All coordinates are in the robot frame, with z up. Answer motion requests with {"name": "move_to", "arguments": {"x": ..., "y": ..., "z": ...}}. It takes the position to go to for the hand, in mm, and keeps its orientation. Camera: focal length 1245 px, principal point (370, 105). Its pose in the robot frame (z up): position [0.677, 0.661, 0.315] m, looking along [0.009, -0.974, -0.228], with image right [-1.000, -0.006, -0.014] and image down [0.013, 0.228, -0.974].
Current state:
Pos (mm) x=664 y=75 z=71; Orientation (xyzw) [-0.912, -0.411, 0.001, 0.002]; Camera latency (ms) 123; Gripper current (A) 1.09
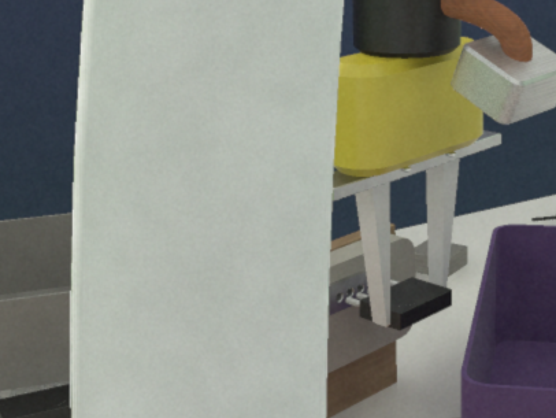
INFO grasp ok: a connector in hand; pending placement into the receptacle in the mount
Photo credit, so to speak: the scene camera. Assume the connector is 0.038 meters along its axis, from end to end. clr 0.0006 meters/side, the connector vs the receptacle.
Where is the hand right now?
x=664 y=75 z=71
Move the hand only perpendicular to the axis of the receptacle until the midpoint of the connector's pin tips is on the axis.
{"name": "move_to", "arguments": {"x": 664, "y": 75, "z": 71}}
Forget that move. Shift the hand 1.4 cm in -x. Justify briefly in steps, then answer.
Now at x=664 y=75 z=71
Move by x=-14 y=0 z=0
x: 664 - 14 = 650
y: 75 + 0 = 75
z: 71 + 0 = 71
Answer: {"name": "move_to", "arguments": {"x": 650, "y": 75, "z": 71}}
